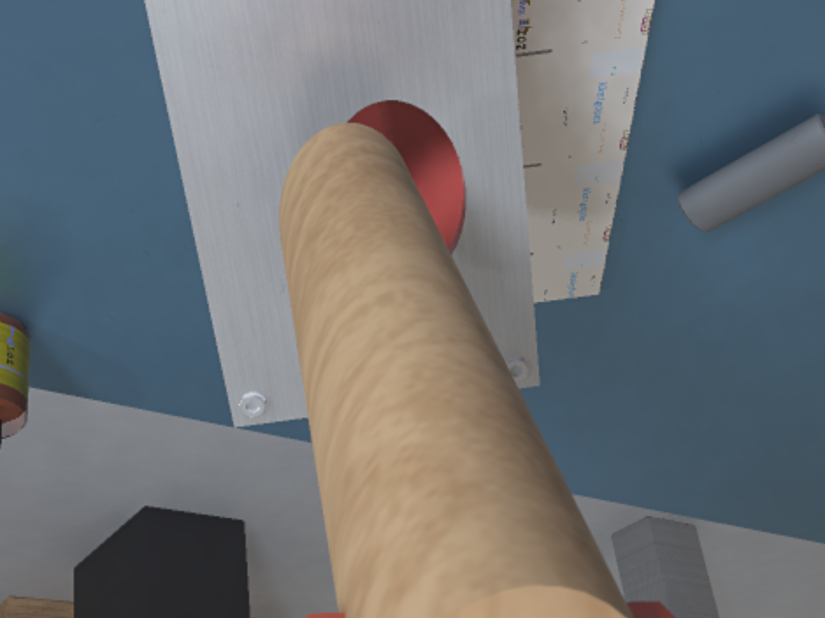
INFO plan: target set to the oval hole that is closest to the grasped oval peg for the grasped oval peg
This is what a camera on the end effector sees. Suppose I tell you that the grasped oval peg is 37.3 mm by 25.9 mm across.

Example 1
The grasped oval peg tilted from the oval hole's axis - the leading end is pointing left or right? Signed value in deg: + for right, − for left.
-5
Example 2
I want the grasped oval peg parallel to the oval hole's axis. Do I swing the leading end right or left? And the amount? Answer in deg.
right, 5 degrees
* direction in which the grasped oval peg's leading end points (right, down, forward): [-0.13, -0.47, 0.87]
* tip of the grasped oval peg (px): [348, 221]
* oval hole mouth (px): [396, 196]
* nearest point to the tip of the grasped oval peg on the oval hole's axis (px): [407, 250]
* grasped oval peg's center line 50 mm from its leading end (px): [384, 337]
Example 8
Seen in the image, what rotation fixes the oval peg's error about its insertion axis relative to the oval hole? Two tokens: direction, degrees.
anticlockwise 7
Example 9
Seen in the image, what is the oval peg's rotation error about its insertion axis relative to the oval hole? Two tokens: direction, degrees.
clockwise 7
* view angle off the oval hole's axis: 17 degrees
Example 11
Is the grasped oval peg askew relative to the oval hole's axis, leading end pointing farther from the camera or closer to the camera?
closer
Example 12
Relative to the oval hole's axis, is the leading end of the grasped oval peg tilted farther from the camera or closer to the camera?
closer
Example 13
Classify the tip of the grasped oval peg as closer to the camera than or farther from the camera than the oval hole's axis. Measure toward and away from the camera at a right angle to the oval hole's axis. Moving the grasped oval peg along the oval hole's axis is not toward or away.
closer
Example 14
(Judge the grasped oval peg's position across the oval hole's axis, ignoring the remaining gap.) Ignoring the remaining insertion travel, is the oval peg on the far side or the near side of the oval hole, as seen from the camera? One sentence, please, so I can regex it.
It is on the near side.
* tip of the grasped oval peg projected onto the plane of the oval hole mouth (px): [345, 170]
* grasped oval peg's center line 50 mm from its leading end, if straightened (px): [356, 326]
